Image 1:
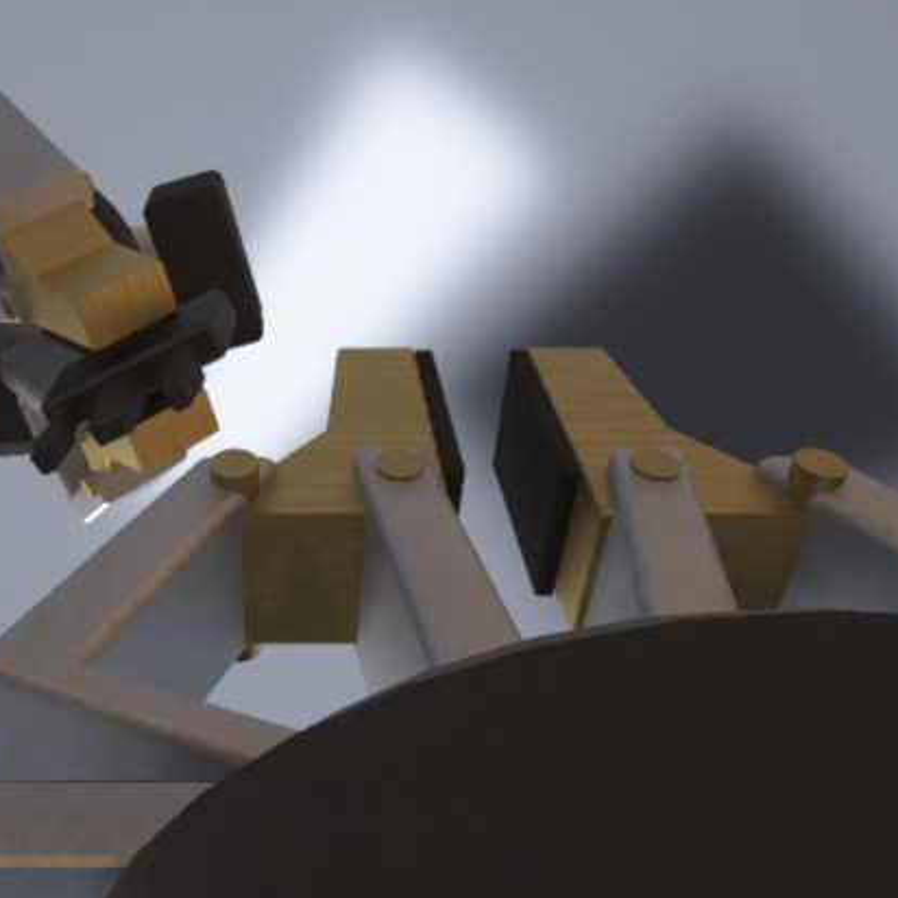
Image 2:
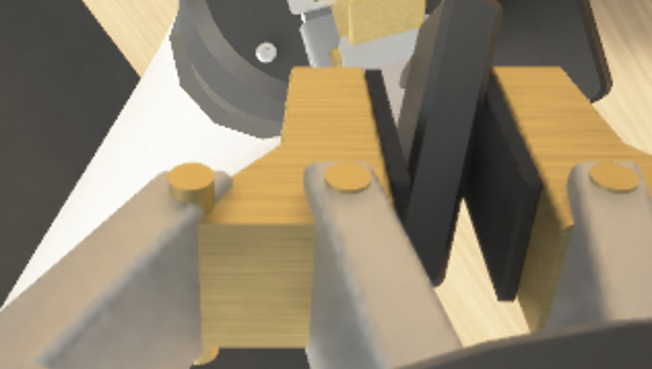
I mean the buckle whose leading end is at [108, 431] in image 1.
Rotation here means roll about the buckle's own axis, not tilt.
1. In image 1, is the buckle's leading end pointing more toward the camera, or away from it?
toward
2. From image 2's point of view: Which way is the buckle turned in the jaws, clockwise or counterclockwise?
clockwise
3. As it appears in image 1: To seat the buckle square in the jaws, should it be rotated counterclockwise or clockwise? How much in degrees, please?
clockwise, 14°
